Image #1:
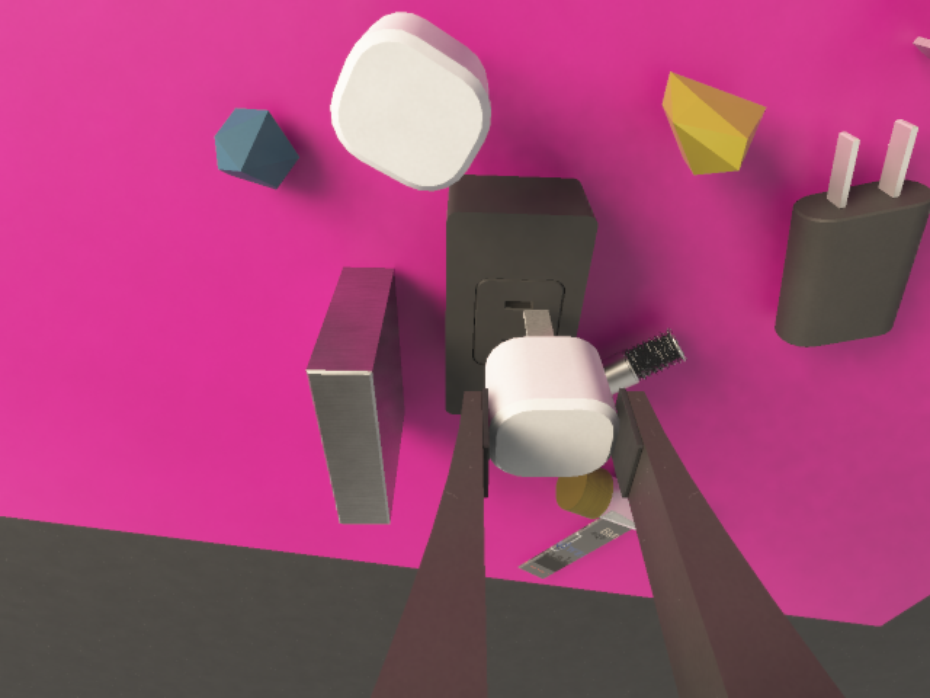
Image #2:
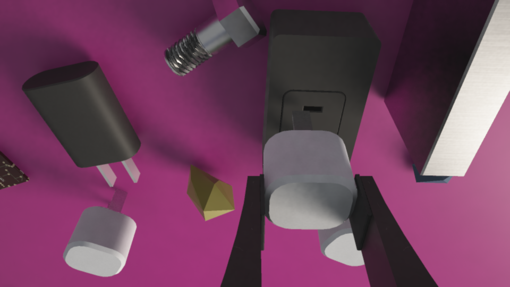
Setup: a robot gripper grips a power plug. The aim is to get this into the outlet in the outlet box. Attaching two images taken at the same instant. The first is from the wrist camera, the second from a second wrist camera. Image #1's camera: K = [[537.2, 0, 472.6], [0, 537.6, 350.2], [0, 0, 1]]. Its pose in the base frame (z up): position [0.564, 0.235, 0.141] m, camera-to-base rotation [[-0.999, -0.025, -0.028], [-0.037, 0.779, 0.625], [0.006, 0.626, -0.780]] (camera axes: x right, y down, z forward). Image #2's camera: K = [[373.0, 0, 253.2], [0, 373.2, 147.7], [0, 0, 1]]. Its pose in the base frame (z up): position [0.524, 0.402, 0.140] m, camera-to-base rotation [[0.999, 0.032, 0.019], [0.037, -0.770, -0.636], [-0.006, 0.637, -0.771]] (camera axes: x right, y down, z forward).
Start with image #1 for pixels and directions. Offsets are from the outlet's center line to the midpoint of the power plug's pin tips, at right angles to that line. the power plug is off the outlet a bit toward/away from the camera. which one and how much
away, 1.0 mm

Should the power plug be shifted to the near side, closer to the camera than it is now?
Yes

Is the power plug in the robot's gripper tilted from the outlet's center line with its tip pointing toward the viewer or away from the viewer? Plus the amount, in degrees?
0 degrees

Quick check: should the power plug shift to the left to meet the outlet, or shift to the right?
It should shift to the left.

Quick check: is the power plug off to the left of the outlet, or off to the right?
It's off to the right.

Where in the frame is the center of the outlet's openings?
[516, 325]

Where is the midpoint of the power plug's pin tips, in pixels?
[534, 330]

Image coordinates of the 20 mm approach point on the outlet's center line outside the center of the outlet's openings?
[522, 374]

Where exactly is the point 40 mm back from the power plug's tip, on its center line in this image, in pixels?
[553, 444]

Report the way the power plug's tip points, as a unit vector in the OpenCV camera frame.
[-0.01, -0.62, 0.78]

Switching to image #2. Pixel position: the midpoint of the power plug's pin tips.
[299, 125]

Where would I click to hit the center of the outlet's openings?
[310, 123]

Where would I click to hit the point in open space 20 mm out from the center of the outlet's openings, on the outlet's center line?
[316, 157]

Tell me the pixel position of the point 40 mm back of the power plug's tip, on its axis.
[310, 206]

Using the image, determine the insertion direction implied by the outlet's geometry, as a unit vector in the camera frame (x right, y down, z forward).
[0.01, -0.64, 0.77]

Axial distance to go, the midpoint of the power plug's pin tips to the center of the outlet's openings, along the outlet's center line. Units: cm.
0.21 cm

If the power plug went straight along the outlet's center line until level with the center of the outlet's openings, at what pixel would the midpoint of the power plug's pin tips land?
[298, 122]

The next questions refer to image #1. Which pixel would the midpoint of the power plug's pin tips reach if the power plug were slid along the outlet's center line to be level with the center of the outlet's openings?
[533, 326]
